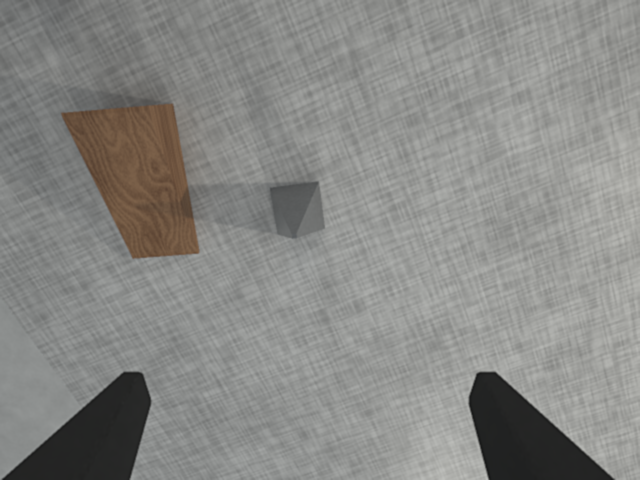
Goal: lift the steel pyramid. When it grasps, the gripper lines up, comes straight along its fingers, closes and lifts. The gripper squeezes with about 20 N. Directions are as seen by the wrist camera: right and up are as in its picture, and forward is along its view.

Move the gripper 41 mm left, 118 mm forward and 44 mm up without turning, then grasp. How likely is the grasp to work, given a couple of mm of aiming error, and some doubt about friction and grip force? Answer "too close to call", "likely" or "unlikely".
too close to call

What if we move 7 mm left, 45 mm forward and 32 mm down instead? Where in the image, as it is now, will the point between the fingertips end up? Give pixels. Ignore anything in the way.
[292, 432]

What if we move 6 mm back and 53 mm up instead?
[310, 170]

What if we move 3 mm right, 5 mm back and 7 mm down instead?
[323, 421]
